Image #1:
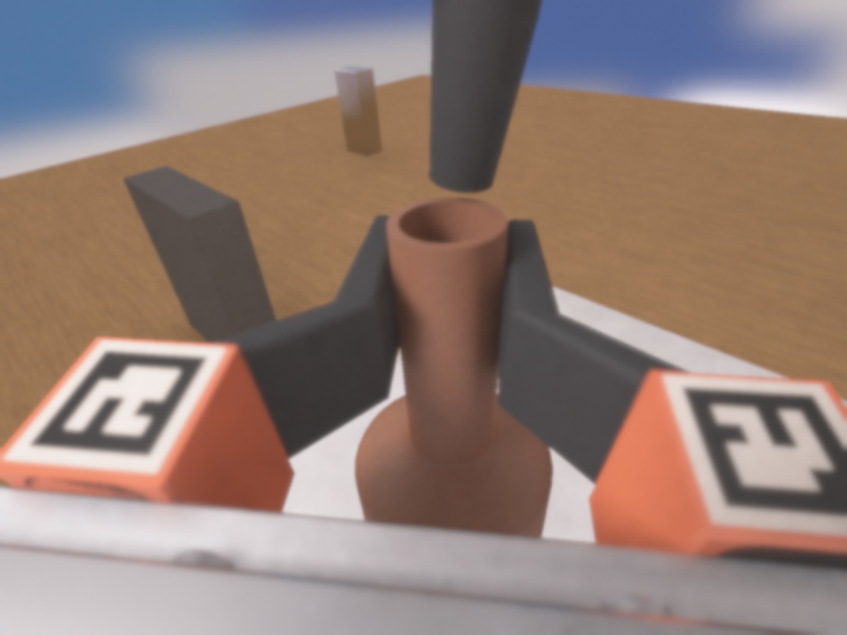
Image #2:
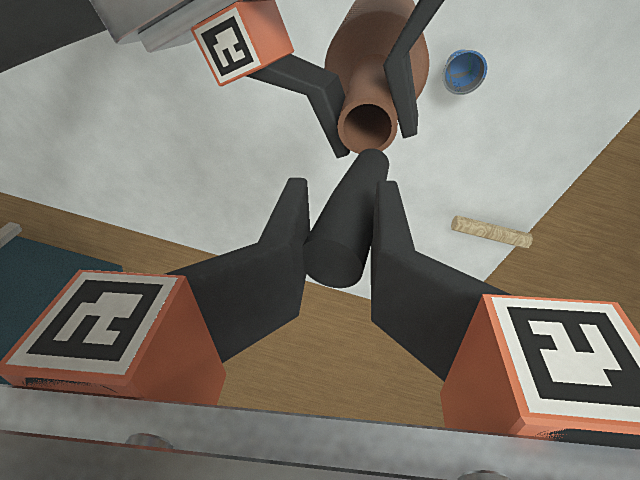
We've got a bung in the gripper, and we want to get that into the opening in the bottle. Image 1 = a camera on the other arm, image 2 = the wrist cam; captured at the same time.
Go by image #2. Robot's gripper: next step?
Swing the bung's tail end 9 degrees right, pivoting on its leading end. Move the bung 3 mm left and 10 mm closer to the camera. Then guide it straight in.
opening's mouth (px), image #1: (446, 220)
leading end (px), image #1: (461, 178)
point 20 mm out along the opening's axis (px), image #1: (442, 68)
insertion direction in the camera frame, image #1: [0.05, 0.80, 0.60]
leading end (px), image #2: (372, 163)
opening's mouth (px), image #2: (367, 128)
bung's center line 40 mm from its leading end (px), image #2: (337, 247)
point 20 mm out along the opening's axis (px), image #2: (362, 160)
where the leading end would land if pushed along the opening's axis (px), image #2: (372, 160)
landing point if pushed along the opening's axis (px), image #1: (461, 192)
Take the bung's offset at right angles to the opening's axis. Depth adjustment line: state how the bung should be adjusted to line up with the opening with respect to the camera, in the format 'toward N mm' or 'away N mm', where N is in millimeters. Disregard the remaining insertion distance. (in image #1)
toward 10 mm
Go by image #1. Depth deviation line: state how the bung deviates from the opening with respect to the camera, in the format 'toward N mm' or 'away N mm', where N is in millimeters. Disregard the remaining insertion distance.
away 10 mm
